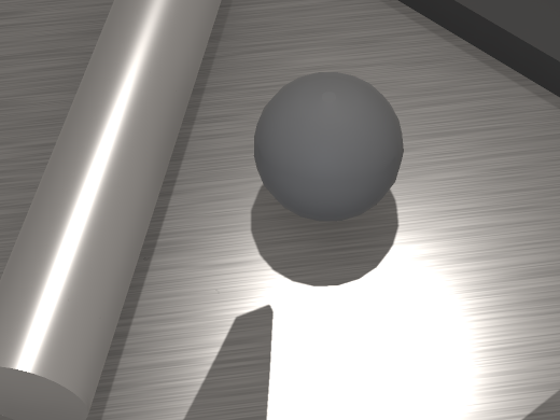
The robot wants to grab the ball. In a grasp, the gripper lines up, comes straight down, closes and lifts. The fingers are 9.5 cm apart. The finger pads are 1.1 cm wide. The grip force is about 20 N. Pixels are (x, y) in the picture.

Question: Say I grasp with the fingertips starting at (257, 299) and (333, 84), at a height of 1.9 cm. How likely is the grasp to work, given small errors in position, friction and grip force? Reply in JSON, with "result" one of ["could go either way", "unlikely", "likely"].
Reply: {"result": "likely"}
